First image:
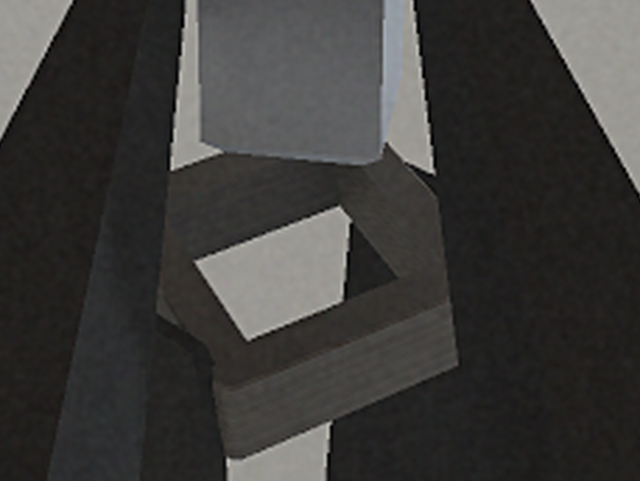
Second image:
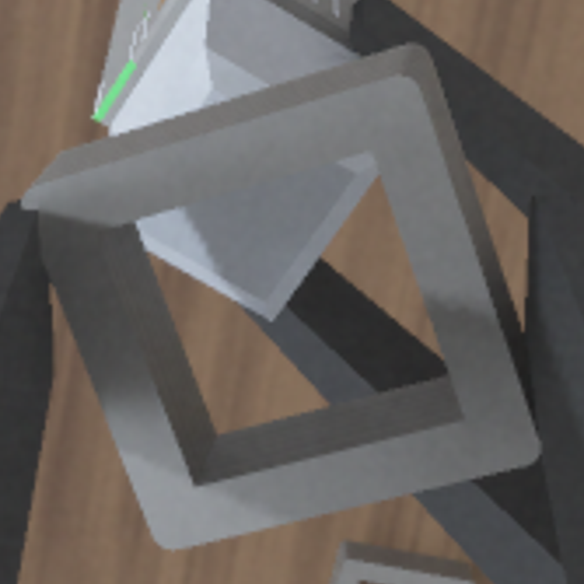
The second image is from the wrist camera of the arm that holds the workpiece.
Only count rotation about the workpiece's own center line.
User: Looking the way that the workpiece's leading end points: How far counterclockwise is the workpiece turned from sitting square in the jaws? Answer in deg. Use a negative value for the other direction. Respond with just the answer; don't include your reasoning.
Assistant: 19
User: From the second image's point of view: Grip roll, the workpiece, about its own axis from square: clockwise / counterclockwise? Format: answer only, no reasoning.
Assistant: Counterclockwise
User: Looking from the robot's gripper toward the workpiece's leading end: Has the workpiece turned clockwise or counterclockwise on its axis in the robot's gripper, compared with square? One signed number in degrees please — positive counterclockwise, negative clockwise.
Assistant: 19
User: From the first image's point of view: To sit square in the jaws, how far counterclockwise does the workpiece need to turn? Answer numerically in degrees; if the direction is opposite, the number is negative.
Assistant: 19
